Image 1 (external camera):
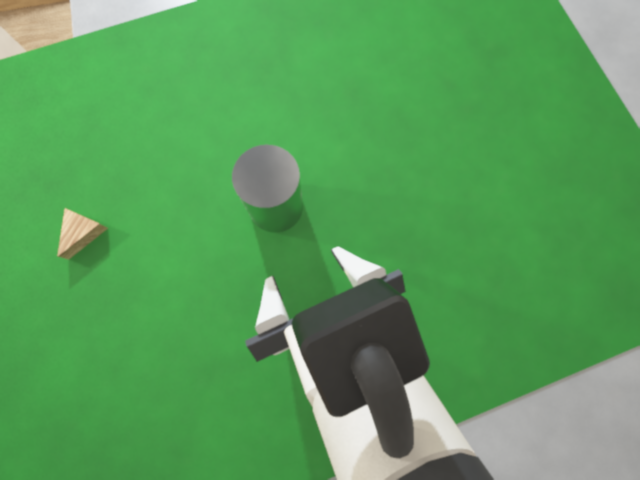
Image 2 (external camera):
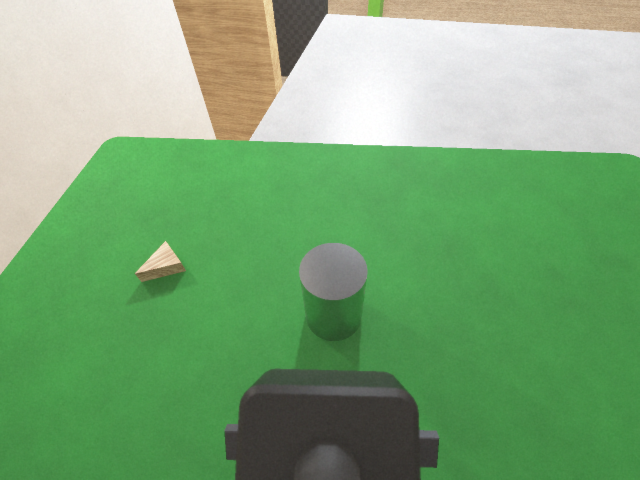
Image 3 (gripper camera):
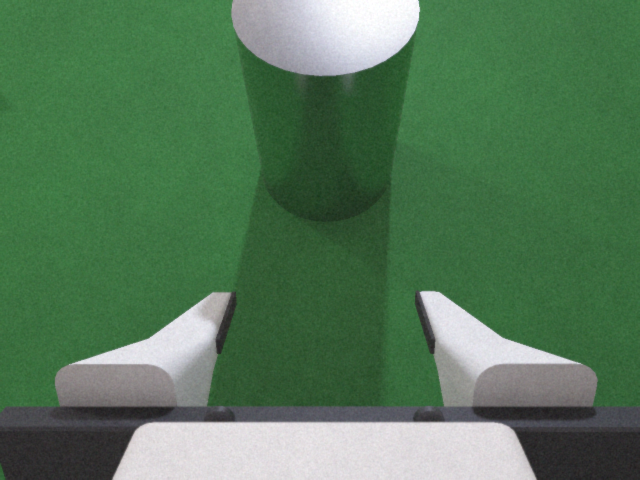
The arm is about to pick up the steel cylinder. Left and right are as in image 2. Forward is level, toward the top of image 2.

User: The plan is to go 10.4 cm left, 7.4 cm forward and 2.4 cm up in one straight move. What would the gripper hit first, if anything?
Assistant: Nothing
